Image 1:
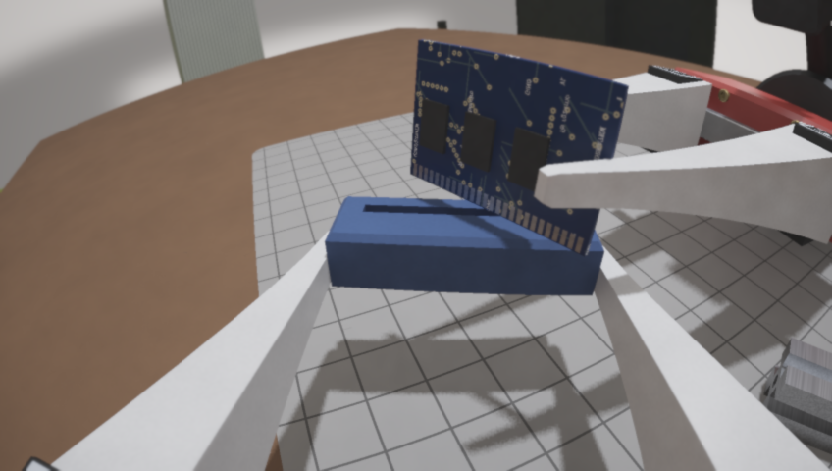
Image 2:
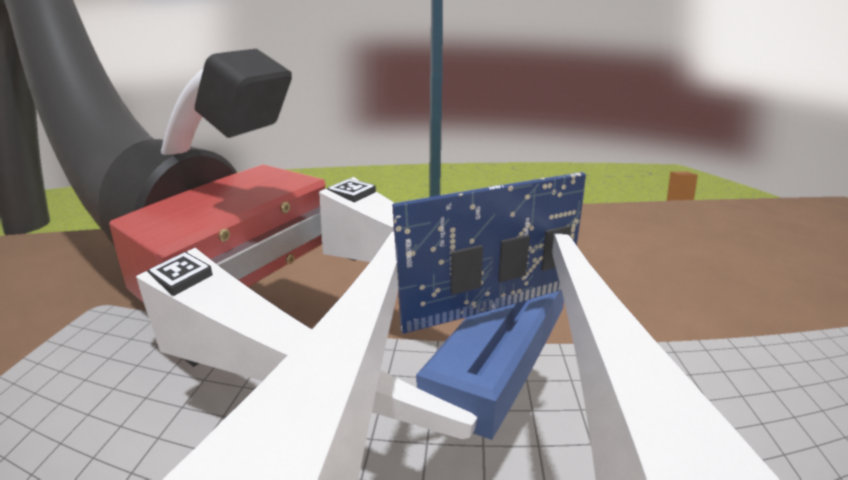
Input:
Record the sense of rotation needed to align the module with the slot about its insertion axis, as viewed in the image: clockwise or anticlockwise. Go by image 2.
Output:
anticlockwise
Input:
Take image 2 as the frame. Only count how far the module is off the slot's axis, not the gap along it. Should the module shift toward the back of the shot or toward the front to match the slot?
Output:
Toward the back
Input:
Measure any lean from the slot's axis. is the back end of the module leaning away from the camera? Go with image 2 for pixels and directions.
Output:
no
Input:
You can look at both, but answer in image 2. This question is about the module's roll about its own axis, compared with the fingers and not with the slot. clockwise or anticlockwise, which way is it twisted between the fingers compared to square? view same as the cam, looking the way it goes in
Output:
anticlockwise
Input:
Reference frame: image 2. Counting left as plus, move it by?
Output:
-6.3 mm
